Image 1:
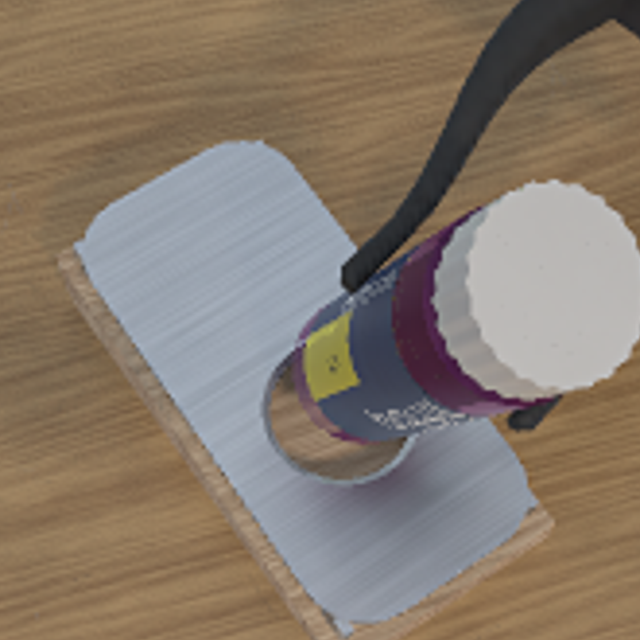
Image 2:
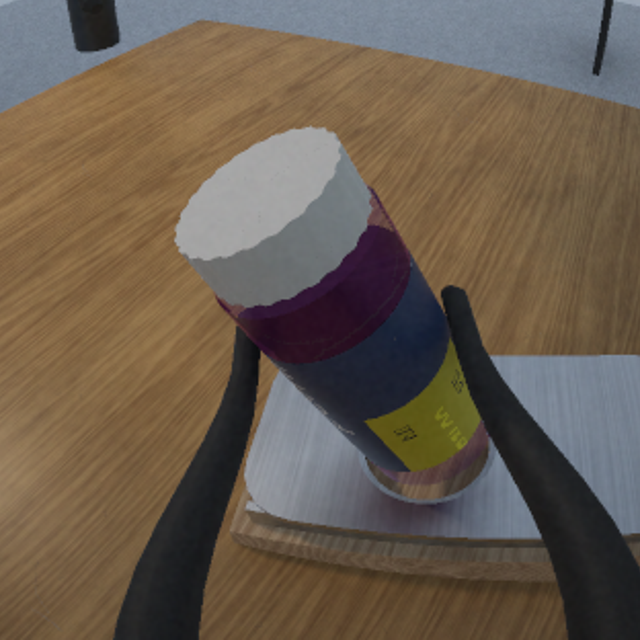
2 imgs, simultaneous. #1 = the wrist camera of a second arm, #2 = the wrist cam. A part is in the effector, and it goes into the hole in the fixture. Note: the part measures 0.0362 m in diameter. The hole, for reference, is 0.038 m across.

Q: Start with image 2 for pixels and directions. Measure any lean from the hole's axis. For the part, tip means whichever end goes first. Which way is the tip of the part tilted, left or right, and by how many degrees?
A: Right, 21.1 degrees
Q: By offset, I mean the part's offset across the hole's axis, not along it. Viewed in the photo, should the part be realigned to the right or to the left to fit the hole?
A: Left
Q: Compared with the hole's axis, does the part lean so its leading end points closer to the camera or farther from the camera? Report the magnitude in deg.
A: Farther, 5.0 degrees
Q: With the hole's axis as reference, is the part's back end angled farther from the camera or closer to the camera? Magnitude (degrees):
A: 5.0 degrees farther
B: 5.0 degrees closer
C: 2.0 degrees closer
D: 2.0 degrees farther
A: B
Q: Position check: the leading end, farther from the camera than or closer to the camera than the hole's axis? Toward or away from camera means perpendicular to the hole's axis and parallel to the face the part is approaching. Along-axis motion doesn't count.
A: Closer
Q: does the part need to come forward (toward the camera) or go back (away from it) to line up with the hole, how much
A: back, 5 mm
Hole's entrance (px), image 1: [341, 409]
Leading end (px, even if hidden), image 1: [358, 372]
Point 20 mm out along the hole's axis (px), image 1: [348, 378]
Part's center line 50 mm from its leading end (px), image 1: [448, 333]
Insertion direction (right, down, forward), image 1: [-0.03, 0.27, 0.96]
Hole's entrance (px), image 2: [427, 442]
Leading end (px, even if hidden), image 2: [432, 428]
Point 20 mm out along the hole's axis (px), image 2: [429, 406]
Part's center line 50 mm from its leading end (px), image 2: [354, 325]
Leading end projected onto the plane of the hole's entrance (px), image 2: [430, 455]
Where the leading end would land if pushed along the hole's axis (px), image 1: [352, 396]
